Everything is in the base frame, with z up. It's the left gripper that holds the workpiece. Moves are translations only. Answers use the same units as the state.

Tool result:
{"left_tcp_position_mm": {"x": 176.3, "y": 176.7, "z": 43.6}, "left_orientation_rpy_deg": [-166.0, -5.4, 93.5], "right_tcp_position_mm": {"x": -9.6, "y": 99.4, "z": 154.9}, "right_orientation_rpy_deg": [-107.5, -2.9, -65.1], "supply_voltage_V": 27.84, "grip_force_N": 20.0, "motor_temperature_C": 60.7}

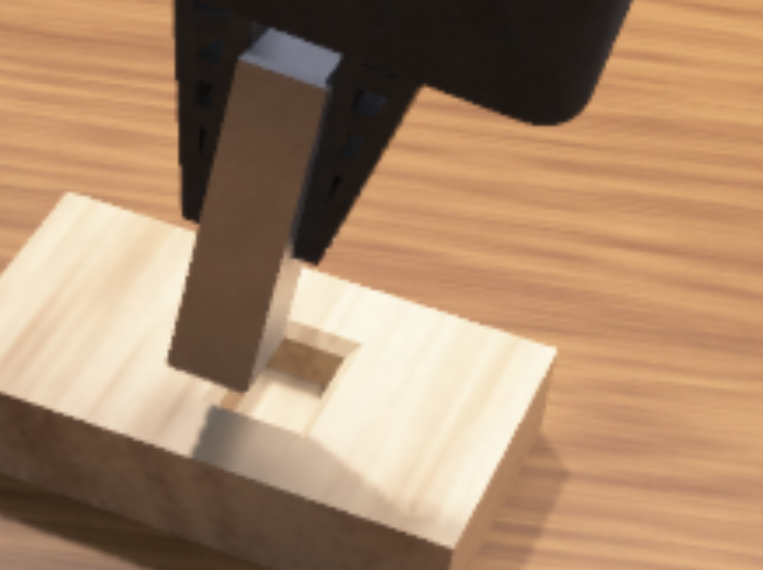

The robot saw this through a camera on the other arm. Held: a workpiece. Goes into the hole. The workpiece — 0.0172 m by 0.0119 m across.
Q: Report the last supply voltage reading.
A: 27.84 V

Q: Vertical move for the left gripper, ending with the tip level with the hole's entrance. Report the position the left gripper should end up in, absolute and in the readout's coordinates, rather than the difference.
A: {"x": 176.3, "y": 176.7, "z": 32.1}
